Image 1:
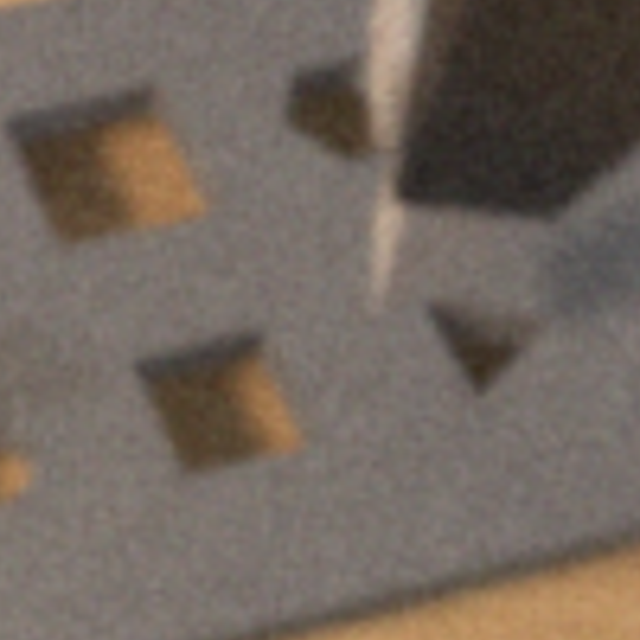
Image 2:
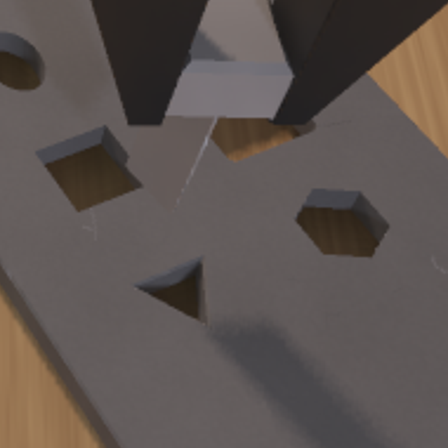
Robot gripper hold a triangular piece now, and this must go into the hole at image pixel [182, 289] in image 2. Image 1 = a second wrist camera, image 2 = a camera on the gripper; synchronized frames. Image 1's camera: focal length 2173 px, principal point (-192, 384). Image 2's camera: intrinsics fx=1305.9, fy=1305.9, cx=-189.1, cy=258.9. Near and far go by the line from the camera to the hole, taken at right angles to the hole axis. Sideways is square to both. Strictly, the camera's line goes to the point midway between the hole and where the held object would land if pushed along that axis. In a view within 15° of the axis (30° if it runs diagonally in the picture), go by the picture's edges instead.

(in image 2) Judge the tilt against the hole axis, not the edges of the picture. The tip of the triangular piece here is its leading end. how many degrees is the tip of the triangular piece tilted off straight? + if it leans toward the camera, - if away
+2.8°
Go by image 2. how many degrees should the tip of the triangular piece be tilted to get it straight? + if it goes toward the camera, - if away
-2.8°
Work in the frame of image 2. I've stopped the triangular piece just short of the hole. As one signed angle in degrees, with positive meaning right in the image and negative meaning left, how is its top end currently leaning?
2.2°
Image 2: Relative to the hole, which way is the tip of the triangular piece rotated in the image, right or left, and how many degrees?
Left, 2.2 degrees
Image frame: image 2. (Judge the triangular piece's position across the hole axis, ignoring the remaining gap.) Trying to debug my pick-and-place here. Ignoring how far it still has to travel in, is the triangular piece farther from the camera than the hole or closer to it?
Farther
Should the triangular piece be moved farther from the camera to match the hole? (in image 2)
No
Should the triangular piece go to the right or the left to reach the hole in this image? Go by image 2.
The right
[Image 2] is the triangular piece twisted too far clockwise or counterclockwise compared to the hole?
clockwise
